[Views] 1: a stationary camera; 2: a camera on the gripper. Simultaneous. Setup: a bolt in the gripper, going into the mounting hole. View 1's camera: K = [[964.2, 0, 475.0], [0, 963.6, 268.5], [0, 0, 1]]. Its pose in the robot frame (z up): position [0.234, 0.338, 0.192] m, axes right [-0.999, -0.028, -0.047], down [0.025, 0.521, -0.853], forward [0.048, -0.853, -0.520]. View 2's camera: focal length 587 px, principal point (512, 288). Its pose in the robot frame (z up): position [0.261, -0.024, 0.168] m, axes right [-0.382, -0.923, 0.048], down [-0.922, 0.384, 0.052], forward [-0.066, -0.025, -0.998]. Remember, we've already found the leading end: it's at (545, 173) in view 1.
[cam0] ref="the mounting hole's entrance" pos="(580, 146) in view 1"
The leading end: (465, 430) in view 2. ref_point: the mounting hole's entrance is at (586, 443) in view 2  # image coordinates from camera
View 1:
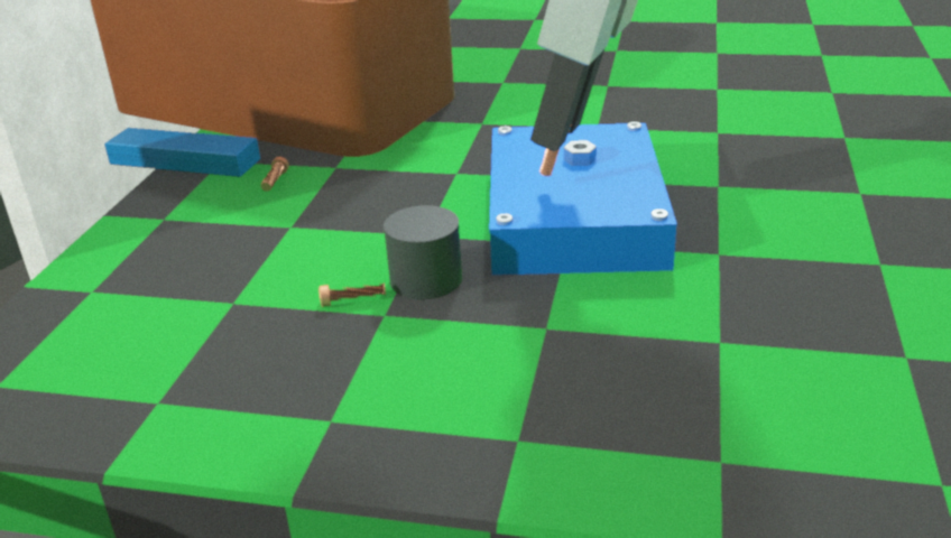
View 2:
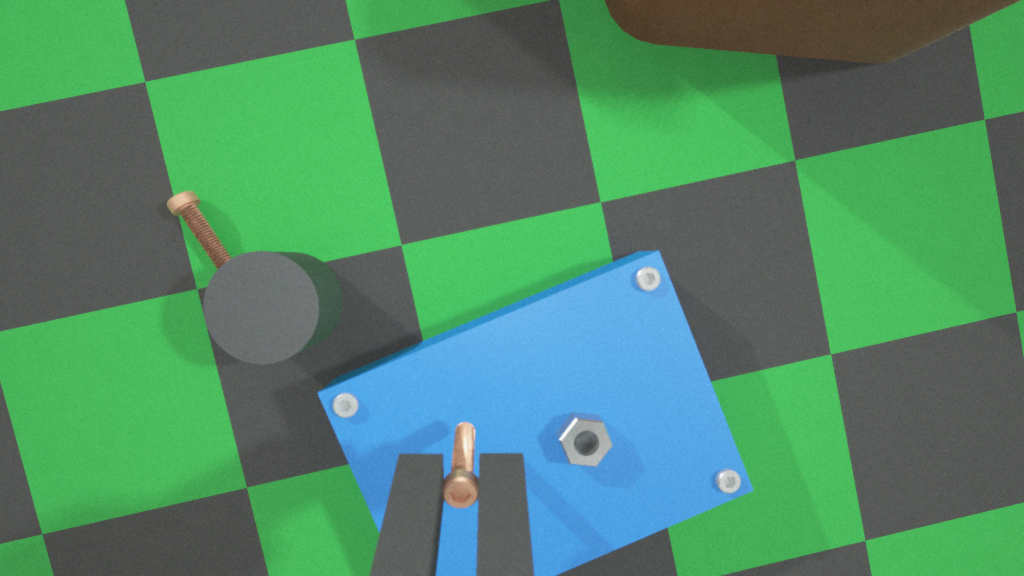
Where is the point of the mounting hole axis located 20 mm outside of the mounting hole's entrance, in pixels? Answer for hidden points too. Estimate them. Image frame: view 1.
(580, 100)

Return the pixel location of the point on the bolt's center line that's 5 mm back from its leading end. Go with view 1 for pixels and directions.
(548, 162)

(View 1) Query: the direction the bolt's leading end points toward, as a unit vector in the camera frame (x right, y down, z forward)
[-0.21, 0.76, 0.61]

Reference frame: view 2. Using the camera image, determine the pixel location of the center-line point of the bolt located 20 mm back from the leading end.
(461, 483)

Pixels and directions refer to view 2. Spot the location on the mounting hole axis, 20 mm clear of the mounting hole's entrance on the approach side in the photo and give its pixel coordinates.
(602, 472)

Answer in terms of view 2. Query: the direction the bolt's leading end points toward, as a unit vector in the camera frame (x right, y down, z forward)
[-0.04, -0.33, 0.94]

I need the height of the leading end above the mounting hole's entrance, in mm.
1 mm

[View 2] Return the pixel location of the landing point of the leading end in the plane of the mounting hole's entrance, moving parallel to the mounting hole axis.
(465, 429)

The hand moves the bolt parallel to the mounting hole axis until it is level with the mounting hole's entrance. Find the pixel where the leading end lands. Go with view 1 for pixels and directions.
(545, 175)

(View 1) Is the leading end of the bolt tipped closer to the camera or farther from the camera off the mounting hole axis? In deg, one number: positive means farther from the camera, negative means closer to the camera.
6

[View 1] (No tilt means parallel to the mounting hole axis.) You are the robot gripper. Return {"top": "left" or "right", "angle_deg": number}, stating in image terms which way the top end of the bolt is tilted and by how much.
{"top": "right", "angle_deg": 15}

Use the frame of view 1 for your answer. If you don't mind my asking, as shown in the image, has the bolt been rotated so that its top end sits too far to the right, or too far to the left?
Its top end sits 15° too far to the right.

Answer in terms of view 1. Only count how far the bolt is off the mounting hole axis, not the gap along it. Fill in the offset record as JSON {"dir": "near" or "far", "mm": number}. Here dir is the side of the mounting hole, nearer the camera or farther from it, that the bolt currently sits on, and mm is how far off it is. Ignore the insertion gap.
{"dir": "near", "mm": 27}

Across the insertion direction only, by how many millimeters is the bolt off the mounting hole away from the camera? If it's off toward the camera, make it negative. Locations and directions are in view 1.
-27 mm

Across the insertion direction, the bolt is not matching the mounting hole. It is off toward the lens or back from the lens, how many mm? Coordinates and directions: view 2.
Toward the lens, 11 mm.

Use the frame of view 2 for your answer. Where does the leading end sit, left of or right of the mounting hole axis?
Left

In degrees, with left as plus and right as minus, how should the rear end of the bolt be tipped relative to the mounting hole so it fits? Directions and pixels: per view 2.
-4°
